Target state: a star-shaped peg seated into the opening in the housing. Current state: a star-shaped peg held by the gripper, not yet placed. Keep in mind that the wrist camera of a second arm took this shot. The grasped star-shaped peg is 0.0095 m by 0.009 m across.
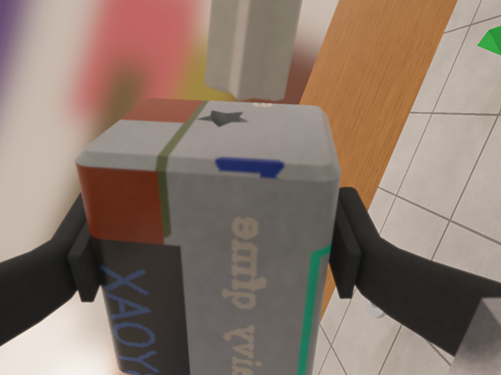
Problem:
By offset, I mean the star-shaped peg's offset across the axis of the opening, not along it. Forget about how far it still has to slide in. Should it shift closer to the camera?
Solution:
No
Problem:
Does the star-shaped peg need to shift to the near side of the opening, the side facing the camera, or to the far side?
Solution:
far
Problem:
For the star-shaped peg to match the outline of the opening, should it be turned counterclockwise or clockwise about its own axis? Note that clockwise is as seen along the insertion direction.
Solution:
counterclockwise
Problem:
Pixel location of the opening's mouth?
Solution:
(223, 117)
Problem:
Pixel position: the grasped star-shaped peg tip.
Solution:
(245, 92)
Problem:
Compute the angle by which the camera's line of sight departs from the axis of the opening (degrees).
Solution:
72°
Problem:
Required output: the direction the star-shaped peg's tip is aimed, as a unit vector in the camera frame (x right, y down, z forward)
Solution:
[-0.14, 0.88, 0.46]
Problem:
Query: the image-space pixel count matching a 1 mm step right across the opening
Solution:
5.2
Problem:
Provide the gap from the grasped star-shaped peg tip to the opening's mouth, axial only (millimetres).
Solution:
11.7 mm
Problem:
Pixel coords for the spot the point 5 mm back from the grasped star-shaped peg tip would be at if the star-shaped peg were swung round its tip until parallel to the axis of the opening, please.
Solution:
(246, 48)
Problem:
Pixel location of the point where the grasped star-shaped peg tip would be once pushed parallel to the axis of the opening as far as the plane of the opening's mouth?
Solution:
(244, 179)
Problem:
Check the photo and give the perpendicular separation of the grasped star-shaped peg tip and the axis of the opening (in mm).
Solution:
26.5 mm
